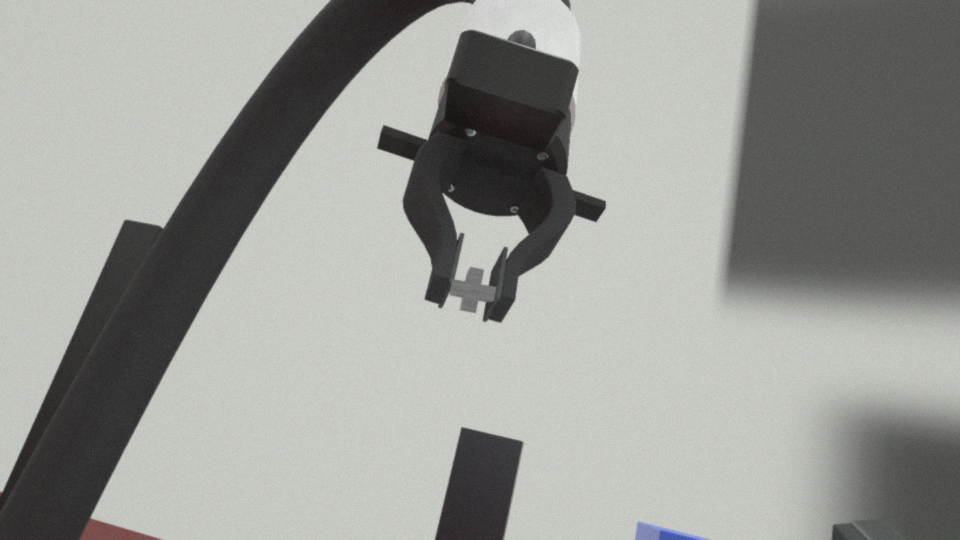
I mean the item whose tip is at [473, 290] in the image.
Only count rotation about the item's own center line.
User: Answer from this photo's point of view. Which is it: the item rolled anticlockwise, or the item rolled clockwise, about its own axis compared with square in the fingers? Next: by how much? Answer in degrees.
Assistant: 6.3° anticlockwise
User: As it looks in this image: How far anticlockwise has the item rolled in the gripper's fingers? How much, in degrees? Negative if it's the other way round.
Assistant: 6.3
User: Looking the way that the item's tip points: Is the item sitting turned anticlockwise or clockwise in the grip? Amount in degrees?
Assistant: 6.3° clockwise
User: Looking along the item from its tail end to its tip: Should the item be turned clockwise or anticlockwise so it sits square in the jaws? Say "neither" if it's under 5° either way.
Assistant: anticlockwise
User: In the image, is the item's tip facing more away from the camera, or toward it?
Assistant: toward
